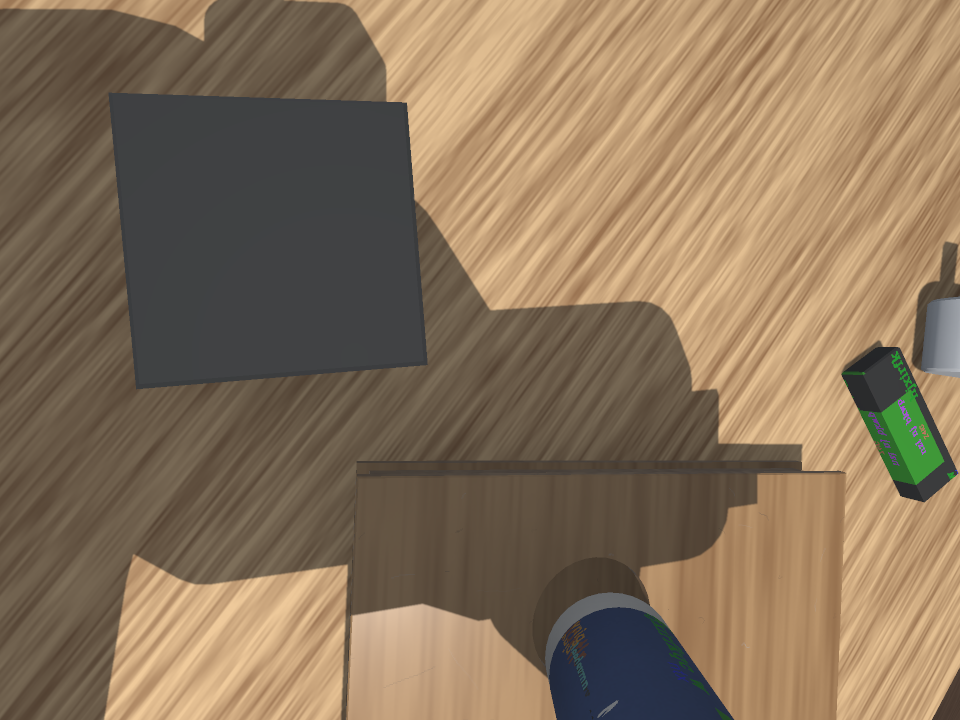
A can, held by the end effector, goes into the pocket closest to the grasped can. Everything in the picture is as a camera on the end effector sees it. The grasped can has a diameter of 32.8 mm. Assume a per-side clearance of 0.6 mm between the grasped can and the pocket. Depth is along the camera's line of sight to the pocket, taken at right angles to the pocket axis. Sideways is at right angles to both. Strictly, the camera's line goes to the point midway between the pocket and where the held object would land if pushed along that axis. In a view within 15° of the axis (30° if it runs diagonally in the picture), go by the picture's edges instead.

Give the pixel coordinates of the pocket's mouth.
[593, 621]
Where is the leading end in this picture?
[608, 653]
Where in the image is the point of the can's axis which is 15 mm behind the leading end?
[624, 690]
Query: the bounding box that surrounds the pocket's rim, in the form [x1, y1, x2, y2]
[532, 557, 650, 685]
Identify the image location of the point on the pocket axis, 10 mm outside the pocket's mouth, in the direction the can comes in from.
[611, 641]
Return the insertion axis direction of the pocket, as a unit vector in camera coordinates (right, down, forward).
[-0.23, -0.01, 0.97]
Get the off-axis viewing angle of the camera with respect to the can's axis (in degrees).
31
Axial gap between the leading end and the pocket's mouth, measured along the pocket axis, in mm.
6 mm
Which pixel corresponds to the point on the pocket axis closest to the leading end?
[603, 633]
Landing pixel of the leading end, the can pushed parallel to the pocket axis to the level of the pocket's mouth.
[597, 640]
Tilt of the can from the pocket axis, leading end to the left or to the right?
right
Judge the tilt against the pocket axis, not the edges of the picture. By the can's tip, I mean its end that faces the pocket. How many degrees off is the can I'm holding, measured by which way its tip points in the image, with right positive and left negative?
10°
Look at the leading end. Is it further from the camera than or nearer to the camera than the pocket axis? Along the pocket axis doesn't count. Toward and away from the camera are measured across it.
further
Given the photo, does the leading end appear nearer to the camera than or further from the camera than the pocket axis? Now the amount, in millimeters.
5 mm further
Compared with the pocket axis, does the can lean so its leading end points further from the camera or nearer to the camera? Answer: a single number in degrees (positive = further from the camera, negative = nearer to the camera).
9
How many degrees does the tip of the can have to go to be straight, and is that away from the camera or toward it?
9°, toward the camera
